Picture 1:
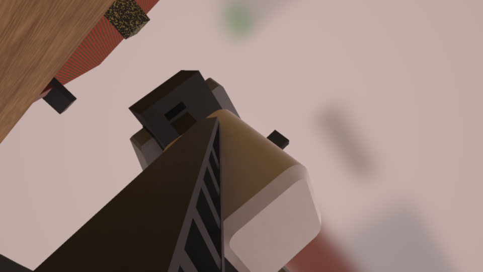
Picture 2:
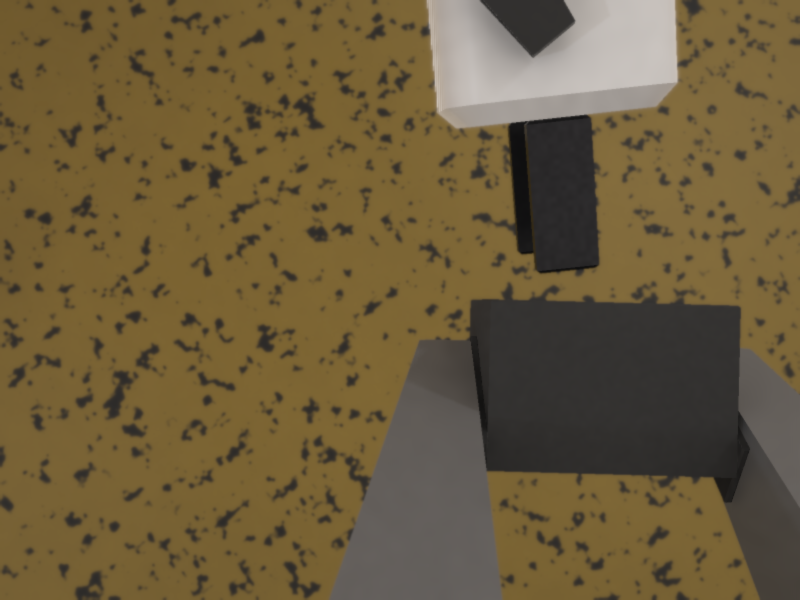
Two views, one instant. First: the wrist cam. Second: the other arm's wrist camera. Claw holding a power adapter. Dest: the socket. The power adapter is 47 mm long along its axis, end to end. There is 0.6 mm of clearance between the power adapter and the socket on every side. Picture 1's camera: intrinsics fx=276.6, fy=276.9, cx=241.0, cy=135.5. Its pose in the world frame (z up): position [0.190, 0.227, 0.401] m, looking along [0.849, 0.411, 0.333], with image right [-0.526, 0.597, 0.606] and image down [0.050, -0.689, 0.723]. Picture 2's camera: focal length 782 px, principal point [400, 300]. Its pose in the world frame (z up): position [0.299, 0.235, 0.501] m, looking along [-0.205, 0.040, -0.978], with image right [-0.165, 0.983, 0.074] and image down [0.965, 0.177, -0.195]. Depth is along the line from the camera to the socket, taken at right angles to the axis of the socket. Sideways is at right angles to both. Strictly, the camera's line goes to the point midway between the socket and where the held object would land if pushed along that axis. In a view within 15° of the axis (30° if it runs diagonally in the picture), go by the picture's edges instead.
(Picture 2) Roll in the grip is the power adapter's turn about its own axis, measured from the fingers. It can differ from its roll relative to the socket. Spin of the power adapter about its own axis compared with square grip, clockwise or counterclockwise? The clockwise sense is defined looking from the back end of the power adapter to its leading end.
Counterclockwise

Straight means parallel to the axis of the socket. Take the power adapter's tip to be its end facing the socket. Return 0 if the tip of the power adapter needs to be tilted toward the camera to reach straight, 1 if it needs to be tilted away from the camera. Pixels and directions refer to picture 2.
0

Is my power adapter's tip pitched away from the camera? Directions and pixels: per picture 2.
Yes.

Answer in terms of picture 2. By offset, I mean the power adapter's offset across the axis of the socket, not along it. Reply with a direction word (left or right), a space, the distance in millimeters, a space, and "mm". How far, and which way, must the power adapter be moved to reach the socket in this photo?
right 1.3 mm

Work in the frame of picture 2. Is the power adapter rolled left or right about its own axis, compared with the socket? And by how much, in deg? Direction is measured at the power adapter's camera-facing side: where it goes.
0 degrees

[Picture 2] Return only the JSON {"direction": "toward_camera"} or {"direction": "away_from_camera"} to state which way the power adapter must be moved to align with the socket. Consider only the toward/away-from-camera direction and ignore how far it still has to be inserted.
{"direction": "away_from_camera"}

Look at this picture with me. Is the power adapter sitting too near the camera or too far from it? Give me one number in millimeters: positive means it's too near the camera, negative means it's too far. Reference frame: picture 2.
+1.1 mm
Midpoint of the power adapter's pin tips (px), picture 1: [189, 133]
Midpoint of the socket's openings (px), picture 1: [186, 126]
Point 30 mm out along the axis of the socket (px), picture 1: [231, 146]
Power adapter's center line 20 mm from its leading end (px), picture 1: [217, 164]
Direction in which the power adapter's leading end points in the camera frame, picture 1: [-0.52, -0.43, 0.74]
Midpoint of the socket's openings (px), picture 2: [566, 301]
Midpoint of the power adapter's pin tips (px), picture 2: [555, 260]
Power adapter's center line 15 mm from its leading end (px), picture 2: [545, 120]
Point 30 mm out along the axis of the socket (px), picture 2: [573, 30]
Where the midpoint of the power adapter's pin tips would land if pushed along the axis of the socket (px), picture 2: [554, 301]
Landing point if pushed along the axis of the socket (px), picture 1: [184, 130]

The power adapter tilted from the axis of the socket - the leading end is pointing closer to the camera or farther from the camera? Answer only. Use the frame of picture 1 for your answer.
Closer
